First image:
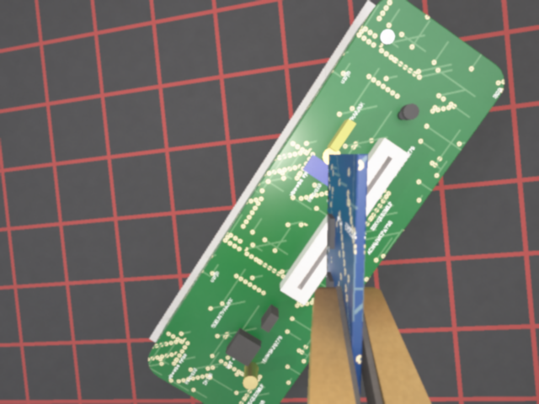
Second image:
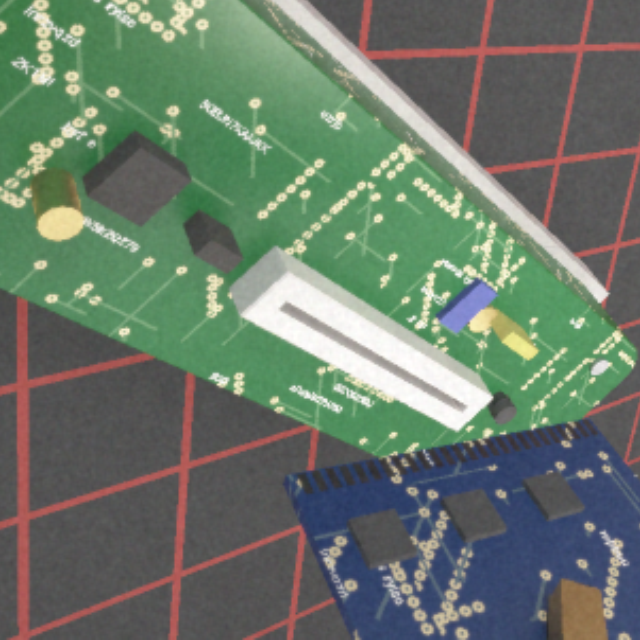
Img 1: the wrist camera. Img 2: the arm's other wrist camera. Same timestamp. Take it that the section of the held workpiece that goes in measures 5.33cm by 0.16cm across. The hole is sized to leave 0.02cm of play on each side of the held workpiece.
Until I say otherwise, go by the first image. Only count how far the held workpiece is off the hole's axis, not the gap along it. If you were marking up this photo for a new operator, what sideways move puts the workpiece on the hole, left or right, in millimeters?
Right, 9.0 mm

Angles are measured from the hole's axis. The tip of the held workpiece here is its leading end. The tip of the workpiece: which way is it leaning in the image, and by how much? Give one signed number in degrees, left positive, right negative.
-3°

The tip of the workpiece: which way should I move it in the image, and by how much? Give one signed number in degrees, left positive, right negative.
3°

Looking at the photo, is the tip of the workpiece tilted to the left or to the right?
To the right.

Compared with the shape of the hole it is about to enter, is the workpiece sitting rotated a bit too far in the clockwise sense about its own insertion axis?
No

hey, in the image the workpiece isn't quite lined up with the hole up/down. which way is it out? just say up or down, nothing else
down

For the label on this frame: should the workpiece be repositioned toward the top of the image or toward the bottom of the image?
Top

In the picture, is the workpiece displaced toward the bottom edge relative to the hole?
Yes
